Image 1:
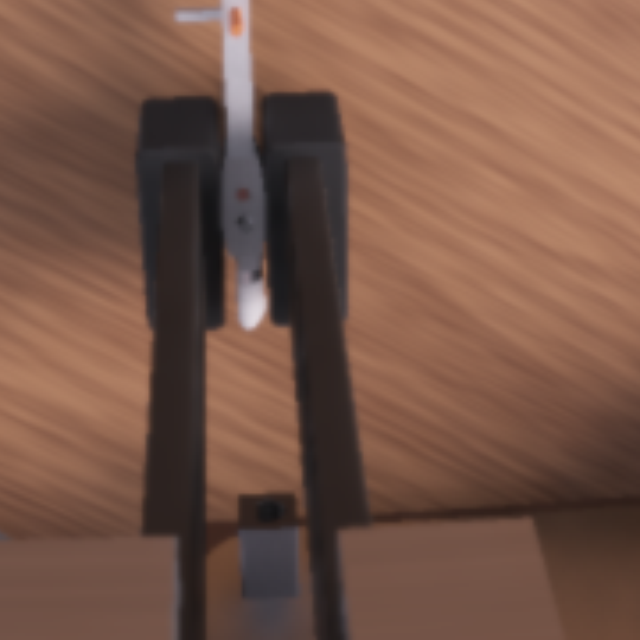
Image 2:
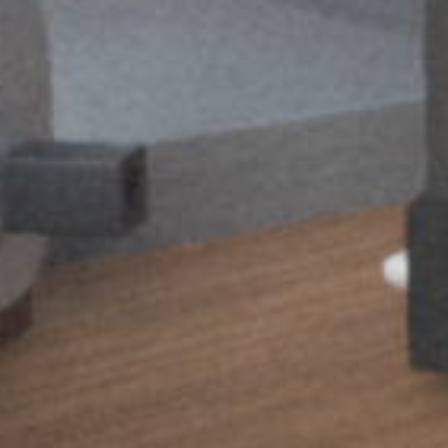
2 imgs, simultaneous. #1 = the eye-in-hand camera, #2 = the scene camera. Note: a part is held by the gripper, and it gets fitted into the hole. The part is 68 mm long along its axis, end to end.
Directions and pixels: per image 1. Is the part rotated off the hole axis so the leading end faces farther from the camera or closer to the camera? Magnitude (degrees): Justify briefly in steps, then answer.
If it were straight, the part would be seen about 58° from end-on
It's seen about 58° from end-on
Its rear end leans 58 - 58 = 0°
So: 0 degrees
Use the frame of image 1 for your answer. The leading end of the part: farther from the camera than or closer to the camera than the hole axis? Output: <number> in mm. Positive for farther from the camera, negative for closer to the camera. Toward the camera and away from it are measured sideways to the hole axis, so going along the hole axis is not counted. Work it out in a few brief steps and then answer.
Image 1: leading end at (248, 323), hole at (267, 511)
Image 2: leading end at (386, 270), hole at (133, 190)
Let g be the gap along the axis, d the offset away from image 1's camera, and s the offset to the right in image 1
s ≈ -1.6 mm
In image 1 it looks 23.7 mm out along the axis: 0.78 g + 0.62 d = 23.7
In image 2 it looks 6.6 mm across the axis (down is positive): 0.97 d + 0.25 s = 6.6
Solving: g = 24.6 mm, d = 7.2 mm
So: 7.2
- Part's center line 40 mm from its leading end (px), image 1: (236, 26)
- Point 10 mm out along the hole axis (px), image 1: (265, 449)
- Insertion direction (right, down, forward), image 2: [-0.98, -0.02, 0.21]
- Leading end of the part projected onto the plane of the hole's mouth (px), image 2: (141, 259)
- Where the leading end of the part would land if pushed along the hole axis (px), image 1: (254, 478)
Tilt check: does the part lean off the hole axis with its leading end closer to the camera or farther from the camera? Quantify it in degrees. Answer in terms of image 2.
0 degrees
